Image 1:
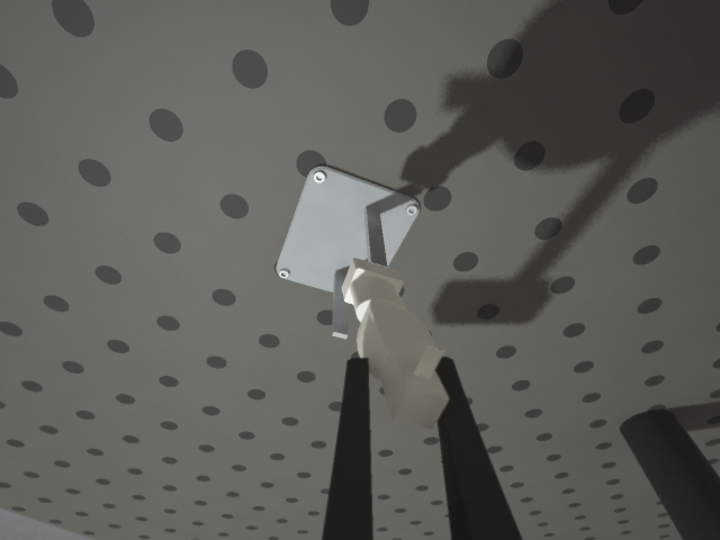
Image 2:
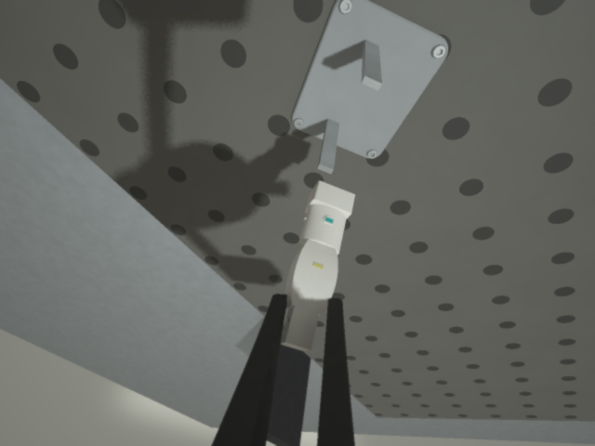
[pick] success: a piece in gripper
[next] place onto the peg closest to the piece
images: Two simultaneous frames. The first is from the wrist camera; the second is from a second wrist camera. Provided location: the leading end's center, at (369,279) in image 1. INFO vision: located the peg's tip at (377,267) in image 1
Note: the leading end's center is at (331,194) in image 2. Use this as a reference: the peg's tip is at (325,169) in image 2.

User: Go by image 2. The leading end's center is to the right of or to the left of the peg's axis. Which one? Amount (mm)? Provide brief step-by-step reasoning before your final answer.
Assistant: Leading end at (331,194), peg at (325,169)
Gap along the axis ≈ 13.9 mm
Pushed straight on, it lands at (333,177)
Its miss has a component of 9.6 px right
Scale that way ≈ 1.95 px/mm
Offset = 9.6 / 1.95 = 4.9 mm
Answer: 4.9 mm right
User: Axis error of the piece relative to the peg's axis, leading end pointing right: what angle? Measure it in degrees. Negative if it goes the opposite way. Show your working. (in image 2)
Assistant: Leading end at (331,194)
50 mm back along its center line: (308,291)
If it were straight, that would be at (321,278)
The difference has a component of 11.2 px left
At about 2.53 px/mm, that's 11.2 / 2.53 = 4.4 mm
Its back end leans asin(4.4 / 50) = 5° that way, so its leading end points right
Answer: +5
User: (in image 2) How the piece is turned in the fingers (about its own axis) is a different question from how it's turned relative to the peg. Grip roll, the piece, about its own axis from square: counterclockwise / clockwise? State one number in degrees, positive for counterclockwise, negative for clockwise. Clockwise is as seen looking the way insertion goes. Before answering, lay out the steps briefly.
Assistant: Across its leading end, its midline runs from (313,187) to (349,201)
Square in the fingers, that would run from (312,191) to (351,197)
So it's rolled about 22° clockwise
Answer: -22
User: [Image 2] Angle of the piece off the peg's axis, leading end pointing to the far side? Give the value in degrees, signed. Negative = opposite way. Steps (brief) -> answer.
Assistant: Leading end at (331,194)
50 mm back along its center line: (308,291)
If it were straight, that would be at (321,278)
The difference has a component of 19.5 px to the far side
At about 1.42 px/mm, that's 19.5 / 1.42 = 13.7 mm
Its back end leans asin(13.7 / 50) = 16° that way, so its leading end points to the near side
Answer: -16
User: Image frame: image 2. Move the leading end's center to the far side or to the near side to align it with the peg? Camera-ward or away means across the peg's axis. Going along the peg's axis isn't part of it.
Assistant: Near side
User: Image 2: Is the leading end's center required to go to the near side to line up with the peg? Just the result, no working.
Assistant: Yes
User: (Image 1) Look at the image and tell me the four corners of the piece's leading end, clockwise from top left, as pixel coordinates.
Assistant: (353,256), (397,270), (384,301), (340,289)
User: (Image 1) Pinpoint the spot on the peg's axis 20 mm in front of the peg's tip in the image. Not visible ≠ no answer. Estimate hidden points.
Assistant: (381,298)
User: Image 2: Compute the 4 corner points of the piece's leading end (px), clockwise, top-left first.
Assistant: (318,179), (355,194), (343,207), (309,194)
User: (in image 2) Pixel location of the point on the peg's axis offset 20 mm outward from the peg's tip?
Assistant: (321,194)
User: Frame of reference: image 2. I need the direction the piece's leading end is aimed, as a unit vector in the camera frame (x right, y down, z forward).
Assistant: [0.25, -0.85, 0.46]
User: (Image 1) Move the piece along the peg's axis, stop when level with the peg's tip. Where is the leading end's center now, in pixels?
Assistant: (367,258)
